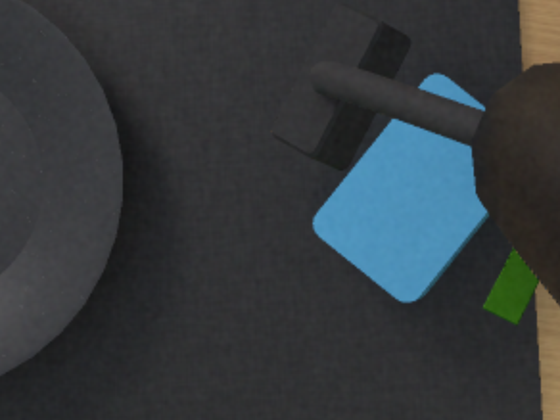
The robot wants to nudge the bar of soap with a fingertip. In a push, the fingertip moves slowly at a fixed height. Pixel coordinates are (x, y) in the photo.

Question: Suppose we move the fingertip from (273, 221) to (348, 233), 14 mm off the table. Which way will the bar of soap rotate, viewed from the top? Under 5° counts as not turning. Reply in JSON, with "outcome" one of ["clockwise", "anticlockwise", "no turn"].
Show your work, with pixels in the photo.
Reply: In the photo, it goes mostly right.
The center of mass is at (424, 188).
The push's line passes below the center of mass.
Pushing right, below the center of mass, turns it counterclockwise.
Answer: {"outcome": "anticlockwise"}
